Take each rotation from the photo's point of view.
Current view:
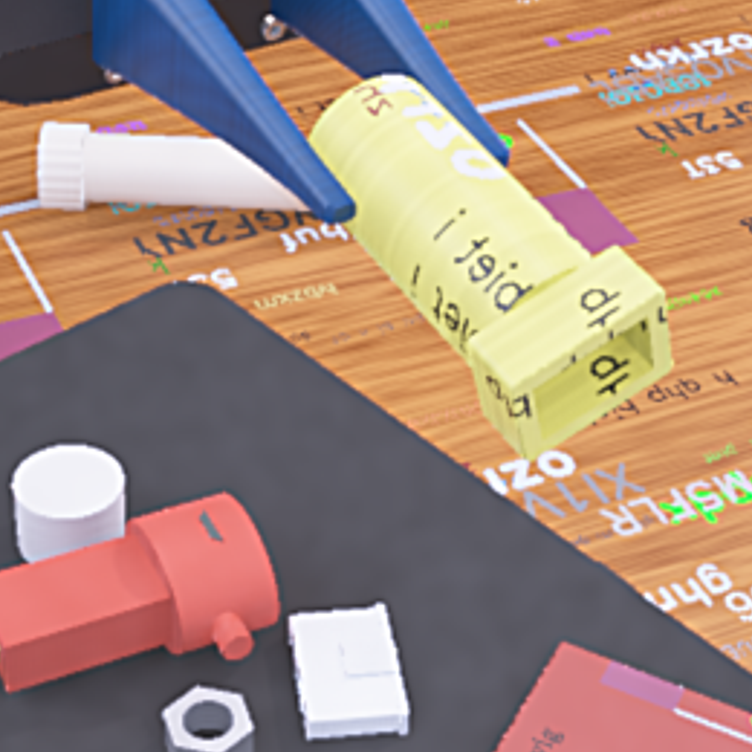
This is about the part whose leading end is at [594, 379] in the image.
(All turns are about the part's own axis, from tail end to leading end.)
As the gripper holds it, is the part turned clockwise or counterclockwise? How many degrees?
19° counterclockwise
